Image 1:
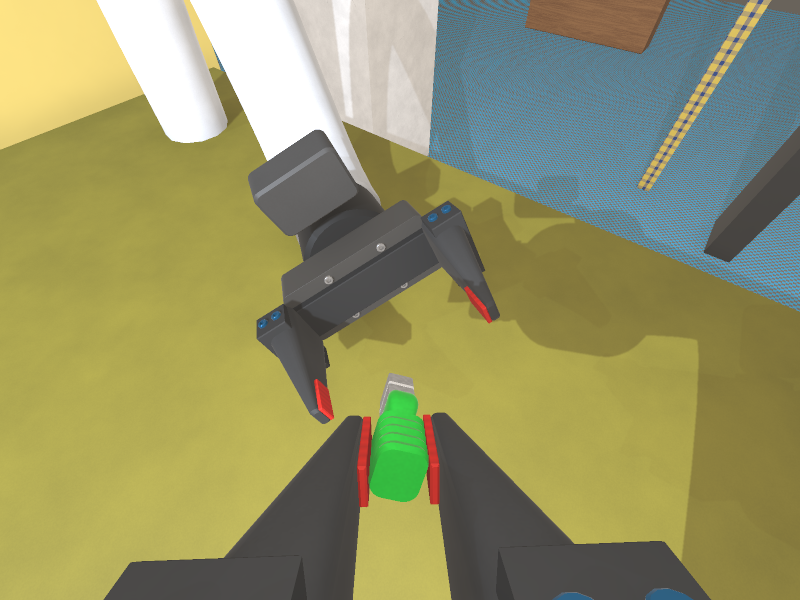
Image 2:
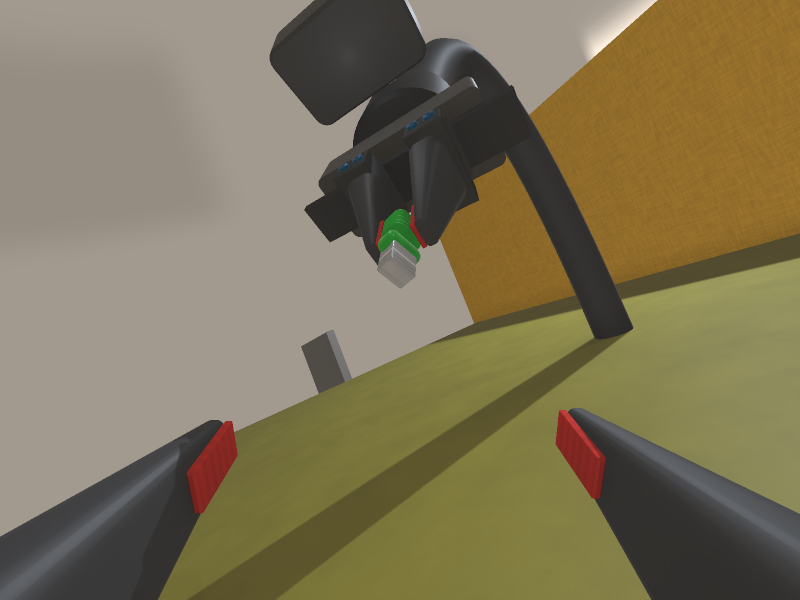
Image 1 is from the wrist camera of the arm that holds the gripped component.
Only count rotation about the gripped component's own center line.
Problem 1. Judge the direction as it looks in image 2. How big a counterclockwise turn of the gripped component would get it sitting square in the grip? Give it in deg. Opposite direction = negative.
-17
